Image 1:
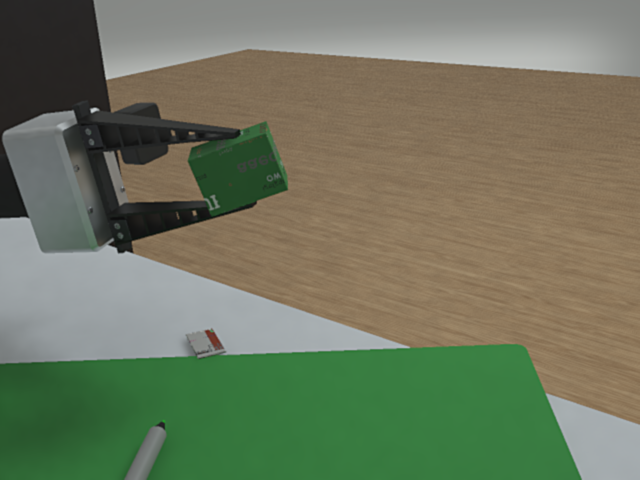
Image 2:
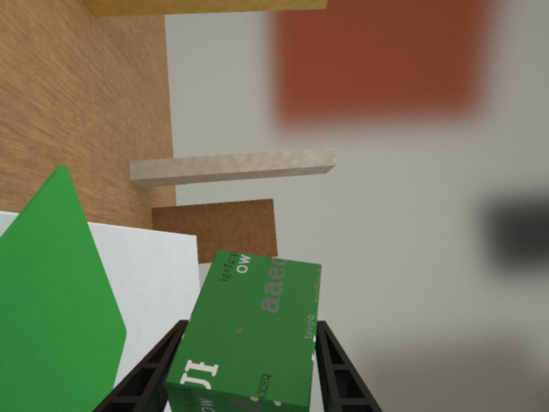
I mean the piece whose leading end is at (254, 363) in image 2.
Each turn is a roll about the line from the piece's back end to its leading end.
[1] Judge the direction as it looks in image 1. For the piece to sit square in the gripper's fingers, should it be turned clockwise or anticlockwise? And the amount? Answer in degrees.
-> clockwise, 8°
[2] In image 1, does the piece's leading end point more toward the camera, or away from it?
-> toward
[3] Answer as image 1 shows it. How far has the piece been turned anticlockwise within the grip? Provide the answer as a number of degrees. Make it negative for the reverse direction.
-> 8
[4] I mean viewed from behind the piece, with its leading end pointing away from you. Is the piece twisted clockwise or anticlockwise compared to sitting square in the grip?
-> clockwise
